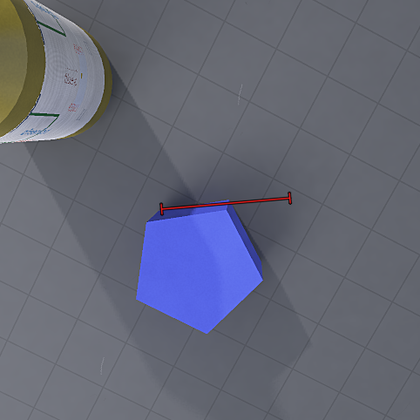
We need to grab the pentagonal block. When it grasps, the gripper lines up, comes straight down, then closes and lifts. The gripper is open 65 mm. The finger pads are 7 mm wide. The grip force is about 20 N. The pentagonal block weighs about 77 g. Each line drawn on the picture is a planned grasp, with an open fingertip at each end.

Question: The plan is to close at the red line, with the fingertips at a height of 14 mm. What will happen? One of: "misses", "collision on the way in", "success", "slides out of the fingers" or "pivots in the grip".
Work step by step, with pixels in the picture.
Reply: Open fingertips: [161, 209] and [289, 198]
Way in: a finger hits the pentagonal block at [153, 224].
Answer: collision on the way in
